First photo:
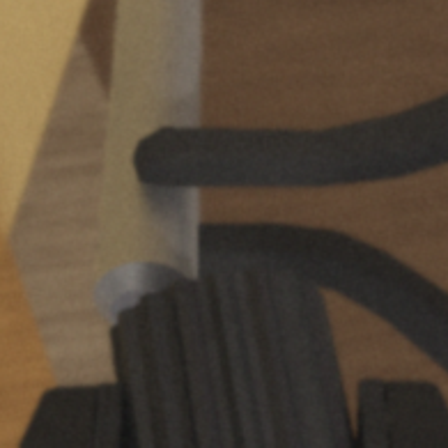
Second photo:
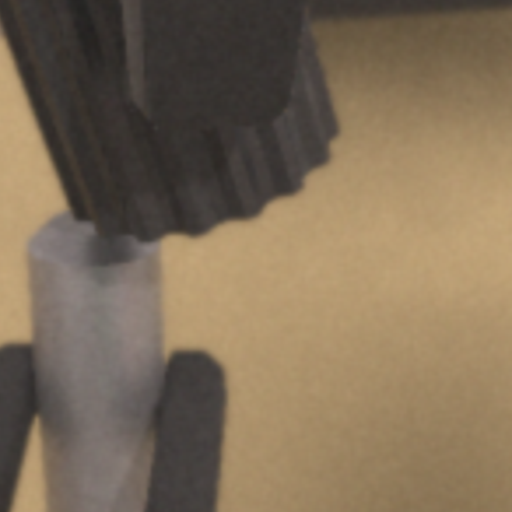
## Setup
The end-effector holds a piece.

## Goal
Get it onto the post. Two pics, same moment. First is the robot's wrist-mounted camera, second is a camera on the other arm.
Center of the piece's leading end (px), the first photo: (216, 316)
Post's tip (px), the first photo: (144, 312)
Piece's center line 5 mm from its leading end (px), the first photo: (227, 377)
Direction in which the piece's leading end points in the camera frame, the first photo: [-0.18, -0.76, 0.62]
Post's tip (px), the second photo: (92, 220)
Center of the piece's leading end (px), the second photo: (201, 158)
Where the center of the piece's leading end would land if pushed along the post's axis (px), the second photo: (203, 243)
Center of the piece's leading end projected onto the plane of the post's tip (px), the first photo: (216, 263)
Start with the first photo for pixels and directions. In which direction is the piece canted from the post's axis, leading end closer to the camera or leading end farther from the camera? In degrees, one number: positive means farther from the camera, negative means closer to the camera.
-18
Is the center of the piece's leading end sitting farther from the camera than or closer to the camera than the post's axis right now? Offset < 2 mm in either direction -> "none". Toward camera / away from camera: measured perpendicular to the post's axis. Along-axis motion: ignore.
Closer
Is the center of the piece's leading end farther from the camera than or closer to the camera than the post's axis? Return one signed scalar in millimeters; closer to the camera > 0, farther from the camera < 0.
6.2
